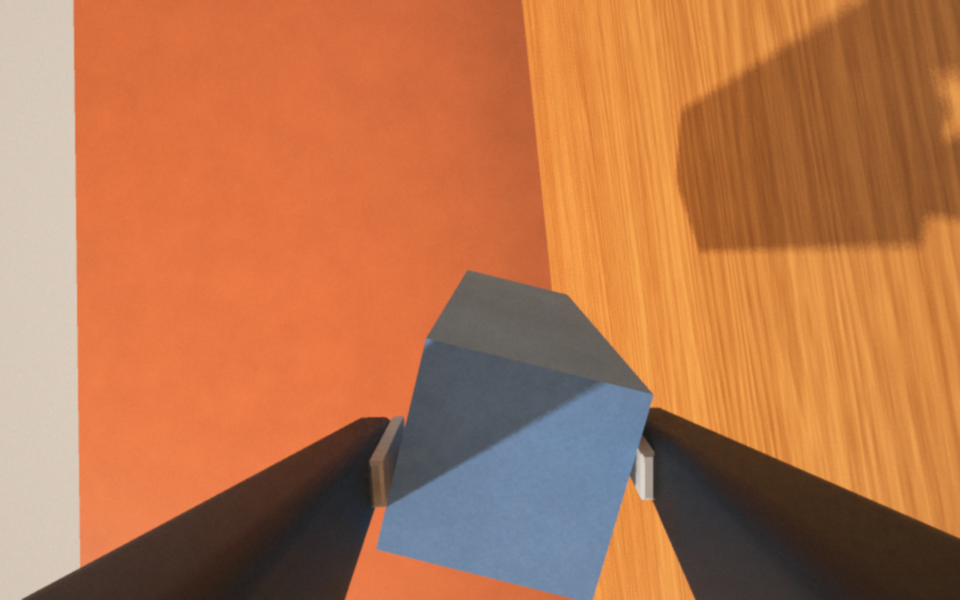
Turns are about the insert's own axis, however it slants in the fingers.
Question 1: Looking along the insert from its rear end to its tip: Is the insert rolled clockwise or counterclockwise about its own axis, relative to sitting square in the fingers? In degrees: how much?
Clockwise, 17°

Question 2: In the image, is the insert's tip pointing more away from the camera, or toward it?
Away
